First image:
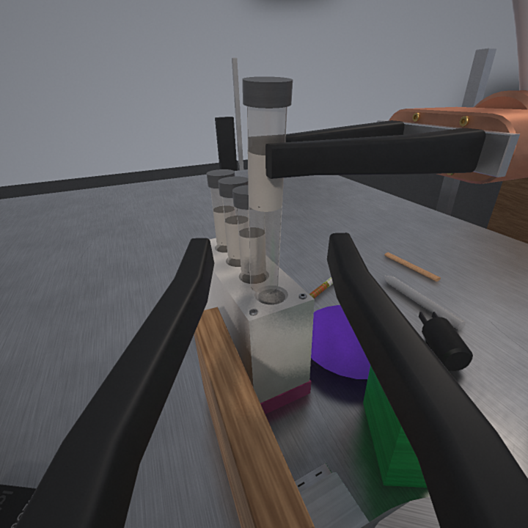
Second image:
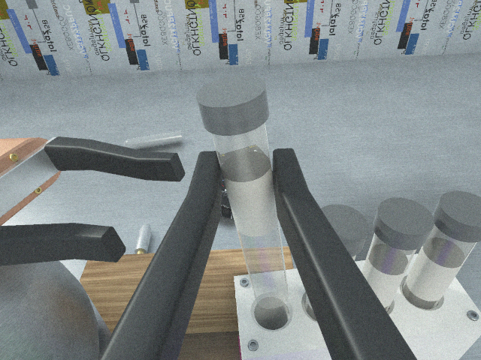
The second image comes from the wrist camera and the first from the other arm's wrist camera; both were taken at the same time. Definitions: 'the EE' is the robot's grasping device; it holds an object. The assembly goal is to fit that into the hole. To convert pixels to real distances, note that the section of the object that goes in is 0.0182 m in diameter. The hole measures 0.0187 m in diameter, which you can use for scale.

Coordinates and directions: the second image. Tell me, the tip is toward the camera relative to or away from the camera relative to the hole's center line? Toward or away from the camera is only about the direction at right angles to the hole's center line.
away
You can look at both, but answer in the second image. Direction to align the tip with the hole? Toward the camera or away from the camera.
toward
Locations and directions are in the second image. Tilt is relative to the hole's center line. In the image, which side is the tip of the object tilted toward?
Right
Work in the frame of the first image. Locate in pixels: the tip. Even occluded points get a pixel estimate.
(264,285)
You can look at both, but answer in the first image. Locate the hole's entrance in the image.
(271,294)
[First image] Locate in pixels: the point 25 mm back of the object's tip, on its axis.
(264,253)
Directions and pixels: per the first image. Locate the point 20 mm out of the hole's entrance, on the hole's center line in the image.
(270,268)
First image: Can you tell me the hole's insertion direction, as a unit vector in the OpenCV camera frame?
[0.03, 0.87, 0.49]
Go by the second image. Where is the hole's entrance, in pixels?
(271,310)
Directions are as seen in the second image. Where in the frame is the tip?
(271,294)
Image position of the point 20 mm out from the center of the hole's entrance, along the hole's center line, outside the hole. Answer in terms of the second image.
(272,290)
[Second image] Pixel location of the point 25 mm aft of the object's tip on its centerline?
(265,265)
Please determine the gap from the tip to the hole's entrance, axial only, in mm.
8.4
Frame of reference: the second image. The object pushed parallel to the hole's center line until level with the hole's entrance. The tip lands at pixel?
(271,302)
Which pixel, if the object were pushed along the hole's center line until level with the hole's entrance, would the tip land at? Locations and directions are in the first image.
(264,296)
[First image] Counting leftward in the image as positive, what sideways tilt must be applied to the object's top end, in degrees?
2.3°
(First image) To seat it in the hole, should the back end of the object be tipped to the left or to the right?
left
